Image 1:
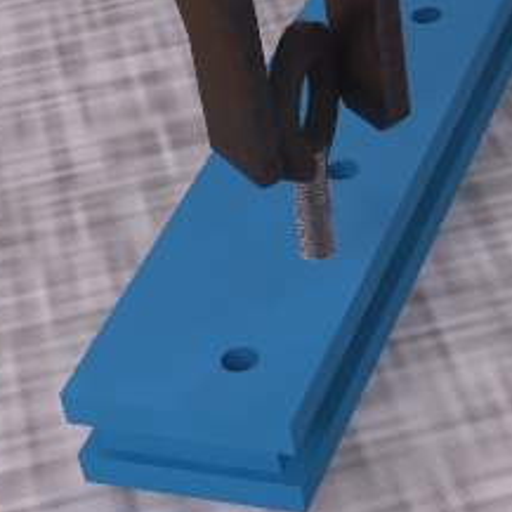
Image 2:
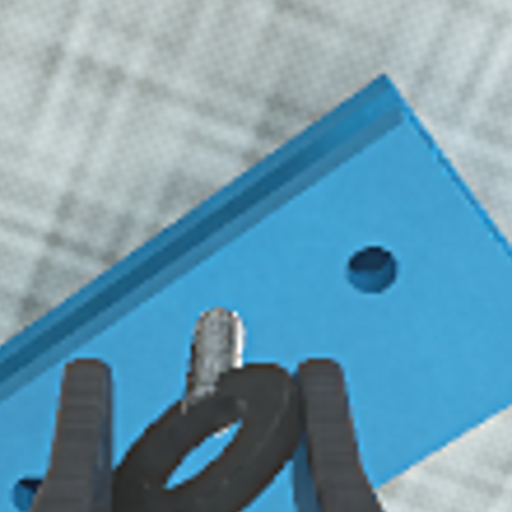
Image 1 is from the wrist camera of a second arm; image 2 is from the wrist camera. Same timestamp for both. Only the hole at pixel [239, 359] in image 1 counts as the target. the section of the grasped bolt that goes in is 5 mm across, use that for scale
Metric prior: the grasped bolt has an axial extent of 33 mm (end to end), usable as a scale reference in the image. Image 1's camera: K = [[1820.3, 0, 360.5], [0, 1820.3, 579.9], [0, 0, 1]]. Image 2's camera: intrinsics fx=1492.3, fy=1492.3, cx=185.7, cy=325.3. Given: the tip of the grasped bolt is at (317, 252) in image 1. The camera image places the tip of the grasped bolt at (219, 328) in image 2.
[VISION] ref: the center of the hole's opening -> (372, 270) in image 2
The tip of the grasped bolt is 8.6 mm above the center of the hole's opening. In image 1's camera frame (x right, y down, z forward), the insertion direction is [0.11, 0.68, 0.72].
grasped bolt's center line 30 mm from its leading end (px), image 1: (299, 47)
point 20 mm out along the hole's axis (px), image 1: (215, 239)
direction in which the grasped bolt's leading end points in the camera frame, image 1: [0.06, 0.74, 0.67]
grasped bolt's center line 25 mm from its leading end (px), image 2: (200, 471)
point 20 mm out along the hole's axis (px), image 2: (396, 361)
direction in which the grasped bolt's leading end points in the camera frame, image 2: [0.08, -0.47, 0.88]
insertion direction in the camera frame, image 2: [0.00, -0.45, 0.90]
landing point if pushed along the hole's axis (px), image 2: (218, 291)
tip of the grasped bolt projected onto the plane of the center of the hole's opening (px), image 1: (325, 302)
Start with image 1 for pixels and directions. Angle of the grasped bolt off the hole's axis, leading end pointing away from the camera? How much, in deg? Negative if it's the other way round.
-4
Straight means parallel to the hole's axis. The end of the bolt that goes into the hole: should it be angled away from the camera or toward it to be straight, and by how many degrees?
Away from the camera, 4°
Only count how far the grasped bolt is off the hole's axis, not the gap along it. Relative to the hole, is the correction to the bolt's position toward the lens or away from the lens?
Toward the lens
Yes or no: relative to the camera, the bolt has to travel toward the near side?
Yes
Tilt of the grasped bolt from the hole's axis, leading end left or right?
left
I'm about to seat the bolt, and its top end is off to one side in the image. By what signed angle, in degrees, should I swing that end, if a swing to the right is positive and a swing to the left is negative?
-3°
